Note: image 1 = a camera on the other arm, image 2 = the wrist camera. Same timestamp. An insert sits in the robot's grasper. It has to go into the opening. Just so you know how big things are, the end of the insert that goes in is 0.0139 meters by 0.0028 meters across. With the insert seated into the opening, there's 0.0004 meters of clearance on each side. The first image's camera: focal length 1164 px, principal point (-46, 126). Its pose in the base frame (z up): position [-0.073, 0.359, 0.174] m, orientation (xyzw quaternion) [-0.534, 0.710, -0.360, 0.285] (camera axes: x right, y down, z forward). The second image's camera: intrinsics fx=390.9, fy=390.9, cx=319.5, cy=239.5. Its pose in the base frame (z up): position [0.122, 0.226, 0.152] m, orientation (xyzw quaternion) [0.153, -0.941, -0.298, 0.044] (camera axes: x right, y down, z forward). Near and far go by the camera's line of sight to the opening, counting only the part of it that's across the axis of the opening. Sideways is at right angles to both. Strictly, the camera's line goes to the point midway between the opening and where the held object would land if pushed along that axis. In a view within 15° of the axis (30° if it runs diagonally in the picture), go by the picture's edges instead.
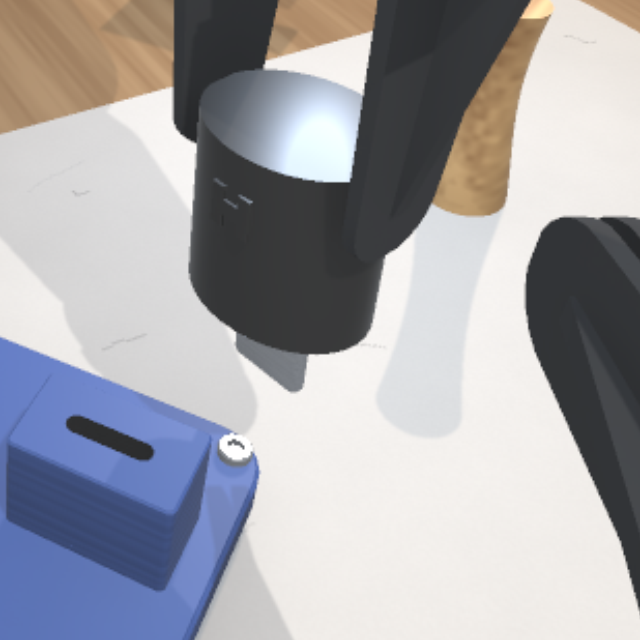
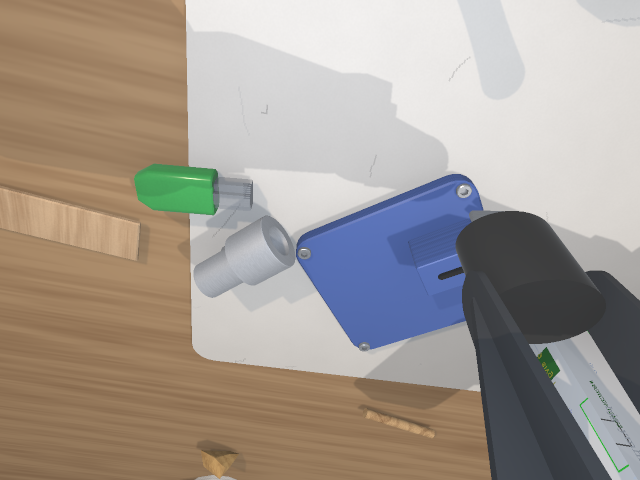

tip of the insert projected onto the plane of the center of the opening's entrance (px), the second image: (485, 210)
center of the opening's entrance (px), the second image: (455, 272)
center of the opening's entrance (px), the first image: (109, 437)
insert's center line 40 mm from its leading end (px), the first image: (292, 171)
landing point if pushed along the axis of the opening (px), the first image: (266, 377)
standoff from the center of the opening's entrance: 2.4 mm
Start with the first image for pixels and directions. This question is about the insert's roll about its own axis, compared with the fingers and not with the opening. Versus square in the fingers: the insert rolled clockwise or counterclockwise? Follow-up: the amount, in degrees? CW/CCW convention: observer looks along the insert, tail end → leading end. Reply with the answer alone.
0.0°
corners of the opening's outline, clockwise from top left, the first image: (72, 412), (157, 447), (148, 464), (62, 427)
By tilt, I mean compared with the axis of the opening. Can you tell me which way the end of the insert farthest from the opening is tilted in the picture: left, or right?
Left
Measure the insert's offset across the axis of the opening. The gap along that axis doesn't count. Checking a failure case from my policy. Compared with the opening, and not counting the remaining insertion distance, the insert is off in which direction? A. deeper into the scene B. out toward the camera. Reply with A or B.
A
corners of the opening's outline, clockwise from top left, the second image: (436, 274), (472, 262), (474, 269), (439, 280)
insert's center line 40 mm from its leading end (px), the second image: (530, 290)
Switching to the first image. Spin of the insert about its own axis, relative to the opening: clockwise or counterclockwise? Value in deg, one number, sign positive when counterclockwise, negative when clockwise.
-26.1
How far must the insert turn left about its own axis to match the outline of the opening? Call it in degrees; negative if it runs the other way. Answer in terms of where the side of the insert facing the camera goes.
-26.1
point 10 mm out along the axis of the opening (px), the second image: (462, 288)
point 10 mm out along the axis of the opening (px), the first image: (113, 394)
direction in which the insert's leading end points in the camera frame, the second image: [0.05, -0.59, 0.80]
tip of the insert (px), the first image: (268, 367)
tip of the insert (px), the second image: (487, 213)
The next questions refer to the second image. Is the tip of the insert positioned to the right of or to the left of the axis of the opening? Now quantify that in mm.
right, 20.3 mm
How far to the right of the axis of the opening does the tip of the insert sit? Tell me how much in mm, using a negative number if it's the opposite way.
20.3
